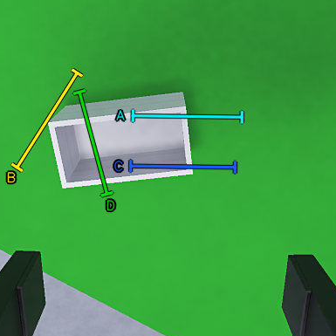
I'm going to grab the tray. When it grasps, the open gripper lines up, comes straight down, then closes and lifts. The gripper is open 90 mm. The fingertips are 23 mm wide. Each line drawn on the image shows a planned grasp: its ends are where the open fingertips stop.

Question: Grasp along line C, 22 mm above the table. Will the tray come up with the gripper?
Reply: No
